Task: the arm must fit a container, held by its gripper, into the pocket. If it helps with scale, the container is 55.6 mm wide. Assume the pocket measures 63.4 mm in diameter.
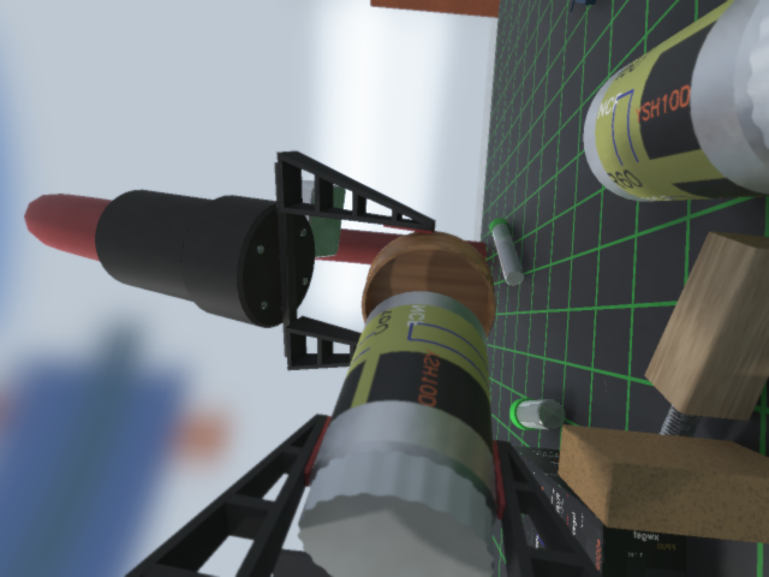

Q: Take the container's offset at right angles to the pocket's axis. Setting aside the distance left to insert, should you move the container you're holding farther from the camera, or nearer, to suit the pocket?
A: Nearer
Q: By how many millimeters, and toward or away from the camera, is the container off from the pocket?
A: 5.1 mm away from the camera.
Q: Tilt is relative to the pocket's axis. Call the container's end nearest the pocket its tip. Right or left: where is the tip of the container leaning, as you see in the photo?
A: right
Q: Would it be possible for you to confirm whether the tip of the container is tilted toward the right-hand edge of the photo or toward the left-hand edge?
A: It is tilted toward the right-hand edge.
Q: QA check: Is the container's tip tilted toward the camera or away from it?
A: The tip is tilted 9° toward the camera.
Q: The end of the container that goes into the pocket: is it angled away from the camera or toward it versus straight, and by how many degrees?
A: Toward the camera, 9°
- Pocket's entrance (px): [427, 309]
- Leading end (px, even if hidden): [423, 341]
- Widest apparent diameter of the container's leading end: 114 px
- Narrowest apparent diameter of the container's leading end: 89 px
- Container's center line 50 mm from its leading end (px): [410, 429]
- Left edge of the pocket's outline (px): [365, 304]
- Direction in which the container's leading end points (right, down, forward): [0.17, -0.51, 0.84]
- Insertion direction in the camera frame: [0.13, -0.37, 0.92]
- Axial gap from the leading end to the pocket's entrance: 22.9 mm
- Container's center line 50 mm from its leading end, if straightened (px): [418, 412]
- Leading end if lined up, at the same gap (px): [425, 331]
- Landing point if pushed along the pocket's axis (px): [425, 318]
